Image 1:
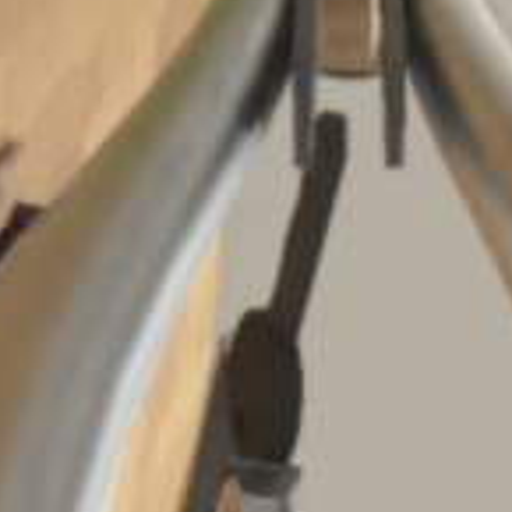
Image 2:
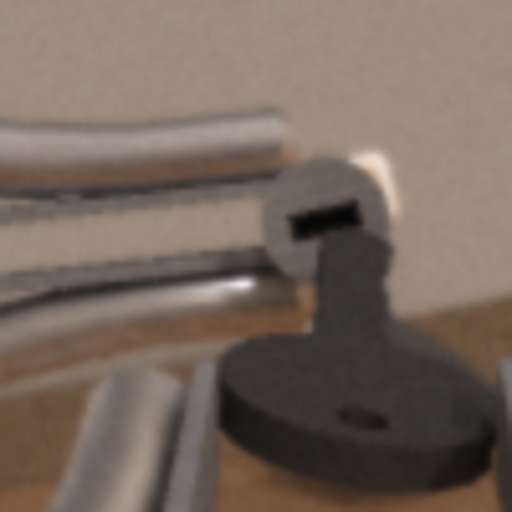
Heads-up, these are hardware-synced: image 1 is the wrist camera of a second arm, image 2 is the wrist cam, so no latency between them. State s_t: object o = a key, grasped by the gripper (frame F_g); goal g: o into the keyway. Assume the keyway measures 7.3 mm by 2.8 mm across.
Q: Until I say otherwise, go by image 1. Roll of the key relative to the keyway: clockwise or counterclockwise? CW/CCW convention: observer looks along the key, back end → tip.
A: Clockwise

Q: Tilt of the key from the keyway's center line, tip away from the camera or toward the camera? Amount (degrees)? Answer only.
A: 0 degrees

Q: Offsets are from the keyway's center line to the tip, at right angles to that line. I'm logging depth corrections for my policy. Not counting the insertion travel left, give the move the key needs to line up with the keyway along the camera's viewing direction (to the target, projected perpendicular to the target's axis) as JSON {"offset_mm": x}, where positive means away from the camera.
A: {"offset_mm": -3}

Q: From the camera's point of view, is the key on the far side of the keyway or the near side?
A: The far side

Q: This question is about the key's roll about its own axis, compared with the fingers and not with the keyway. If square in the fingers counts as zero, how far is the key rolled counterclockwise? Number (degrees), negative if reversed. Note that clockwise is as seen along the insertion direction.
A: -11
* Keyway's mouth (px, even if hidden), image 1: (351, 53)
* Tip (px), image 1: (335, 115)
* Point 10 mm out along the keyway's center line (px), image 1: (350, 133)
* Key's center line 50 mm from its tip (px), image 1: (251, 432)
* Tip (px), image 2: (356, 243)
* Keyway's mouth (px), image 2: (325, 221)
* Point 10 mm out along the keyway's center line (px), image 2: (321, 228)
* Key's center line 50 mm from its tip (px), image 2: (357, 449)
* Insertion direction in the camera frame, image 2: [0.06, -0.07, 1.00]
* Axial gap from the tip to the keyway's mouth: 9 mm
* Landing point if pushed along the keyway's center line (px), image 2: (358, 235)
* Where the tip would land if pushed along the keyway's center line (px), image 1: (335, 42)
